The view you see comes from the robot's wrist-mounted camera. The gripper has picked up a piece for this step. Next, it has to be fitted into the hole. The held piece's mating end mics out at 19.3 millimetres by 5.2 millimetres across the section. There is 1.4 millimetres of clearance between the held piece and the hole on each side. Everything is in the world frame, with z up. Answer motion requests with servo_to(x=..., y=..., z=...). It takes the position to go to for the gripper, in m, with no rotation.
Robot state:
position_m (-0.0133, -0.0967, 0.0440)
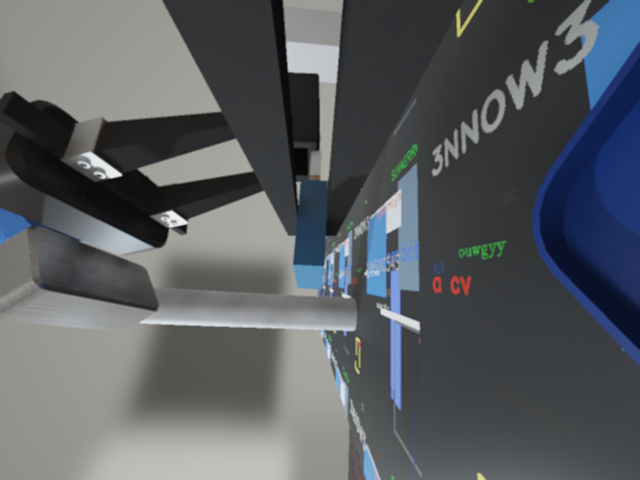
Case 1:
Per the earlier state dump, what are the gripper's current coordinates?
(-0.0133, -0.0967, 0.0440)

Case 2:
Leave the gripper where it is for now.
servo_to(x=-0.0133, y=-0.0967, z=0.0440)
